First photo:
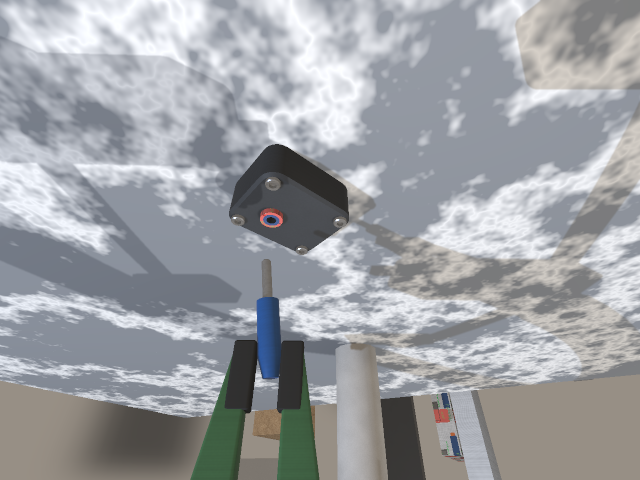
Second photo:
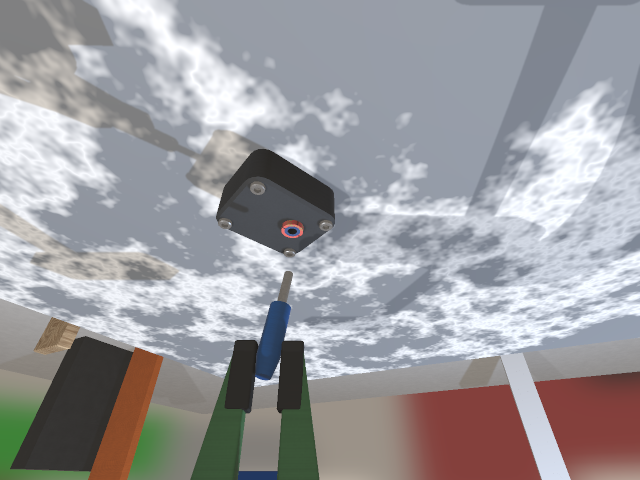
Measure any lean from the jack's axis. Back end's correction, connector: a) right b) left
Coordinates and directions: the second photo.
a
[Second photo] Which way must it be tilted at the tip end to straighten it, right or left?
left
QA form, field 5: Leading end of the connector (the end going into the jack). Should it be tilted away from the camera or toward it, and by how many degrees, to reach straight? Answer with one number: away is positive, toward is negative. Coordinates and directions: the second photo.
-6°
